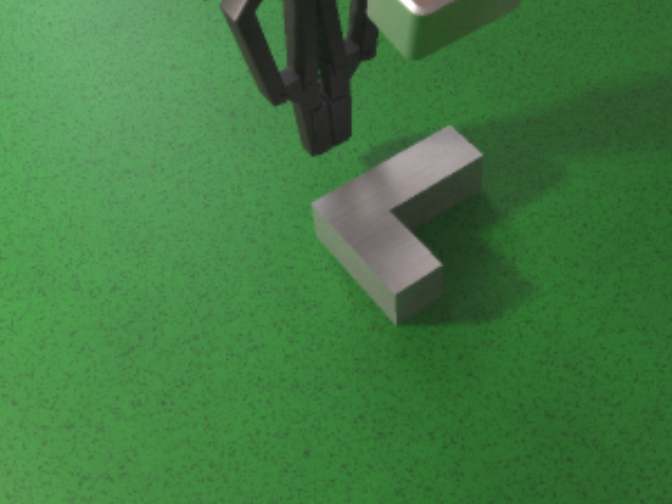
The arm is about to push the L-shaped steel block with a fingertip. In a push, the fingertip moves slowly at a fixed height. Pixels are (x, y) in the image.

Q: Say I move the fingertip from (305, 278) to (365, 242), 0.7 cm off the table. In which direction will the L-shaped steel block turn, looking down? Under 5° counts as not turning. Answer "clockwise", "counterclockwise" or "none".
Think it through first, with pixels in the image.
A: In the image, it goes mostly right.
The center of mass is at (397, 217). Projected to the push's height, it's at (397, 223).
The push's line passes through the center of mass.
Pushing right, through the center of mass, slides it with almost no turn.
Answer: none
